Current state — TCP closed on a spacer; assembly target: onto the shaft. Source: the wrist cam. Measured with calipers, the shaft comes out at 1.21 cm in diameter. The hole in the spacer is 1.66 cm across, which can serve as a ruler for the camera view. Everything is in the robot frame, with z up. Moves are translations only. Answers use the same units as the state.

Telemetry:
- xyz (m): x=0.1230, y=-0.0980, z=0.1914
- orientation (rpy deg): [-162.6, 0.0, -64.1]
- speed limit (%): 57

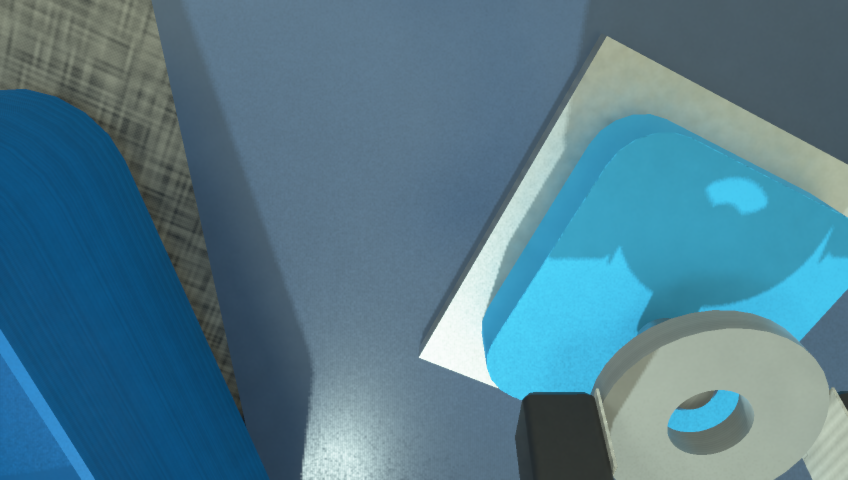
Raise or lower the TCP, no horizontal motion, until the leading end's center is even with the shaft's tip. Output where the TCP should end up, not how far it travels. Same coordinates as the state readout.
x=0.1230, y=-0.0980, z=0.1901
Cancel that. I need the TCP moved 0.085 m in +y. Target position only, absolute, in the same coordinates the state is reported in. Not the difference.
x=0.1230, y=-0.0130, z=0.1914
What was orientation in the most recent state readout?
[-162.6, 0.0, -64.1]
